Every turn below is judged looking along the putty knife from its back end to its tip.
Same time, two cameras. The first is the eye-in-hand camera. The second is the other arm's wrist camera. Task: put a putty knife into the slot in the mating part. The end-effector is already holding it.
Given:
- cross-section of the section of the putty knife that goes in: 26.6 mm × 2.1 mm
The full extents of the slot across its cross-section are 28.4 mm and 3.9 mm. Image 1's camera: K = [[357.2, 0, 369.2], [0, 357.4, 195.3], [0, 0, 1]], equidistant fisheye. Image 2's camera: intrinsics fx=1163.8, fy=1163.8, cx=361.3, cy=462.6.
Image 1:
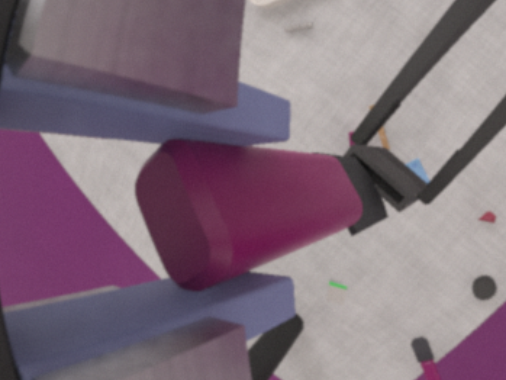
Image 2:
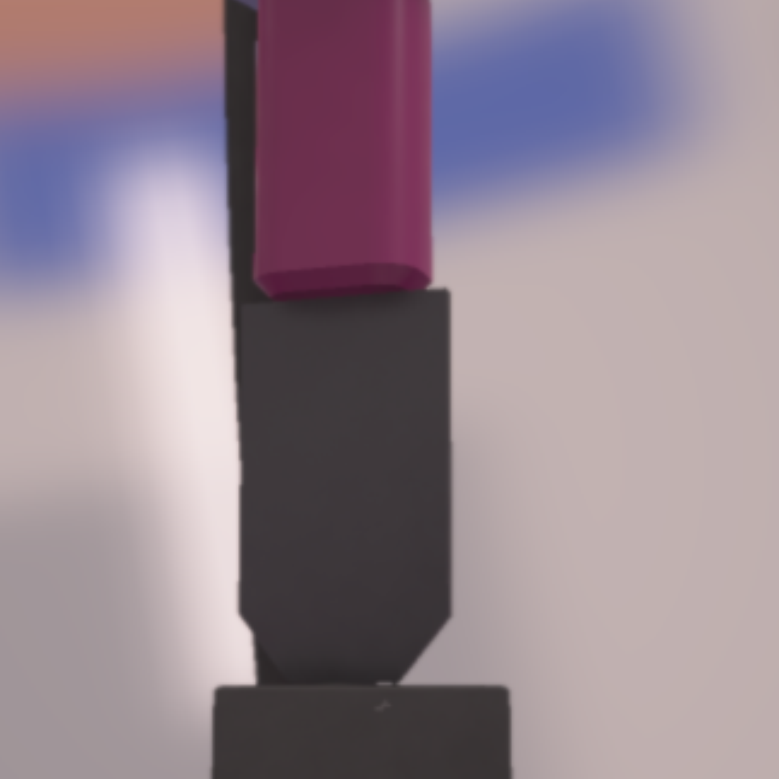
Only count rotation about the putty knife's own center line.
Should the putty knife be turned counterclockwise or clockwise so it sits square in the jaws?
Clockwise

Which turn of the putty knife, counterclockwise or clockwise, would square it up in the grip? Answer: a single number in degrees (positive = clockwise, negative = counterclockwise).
29
